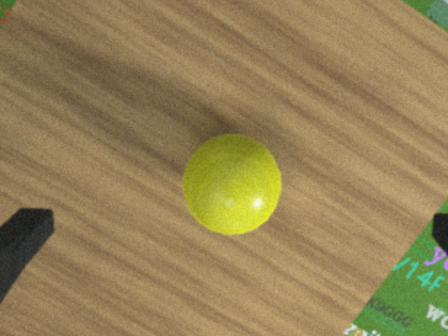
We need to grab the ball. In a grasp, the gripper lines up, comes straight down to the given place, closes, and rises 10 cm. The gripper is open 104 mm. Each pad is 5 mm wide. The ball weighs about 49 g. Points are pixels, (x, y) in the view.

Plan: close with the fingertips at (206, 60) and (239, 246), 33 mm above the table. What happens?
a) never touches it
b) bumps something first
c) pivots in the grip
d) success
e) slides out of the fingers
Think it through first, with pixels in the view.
Way in: clear.
The fingers overlap it by 21 mm from their tips.
Width at the pads: 51 mm
Once gripped, the pads press on it about 10° from head-on.
Weight: about 49 g
Center of mass: (231, 183), 1 mm horizontally from the middle of where it's gripped
The pads can hold that.
Answer: d
